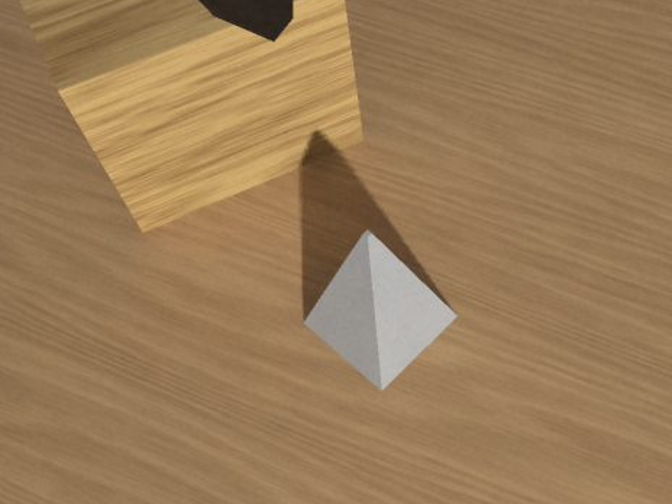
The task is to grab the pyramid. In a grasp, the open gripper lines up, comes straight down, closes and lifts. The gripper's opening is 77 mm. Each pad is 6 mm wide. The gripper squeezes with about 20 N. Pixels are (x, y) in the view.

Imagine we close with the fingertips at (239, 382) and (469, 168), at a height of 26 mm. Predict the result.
It's held firmly, and lifts cleanly.
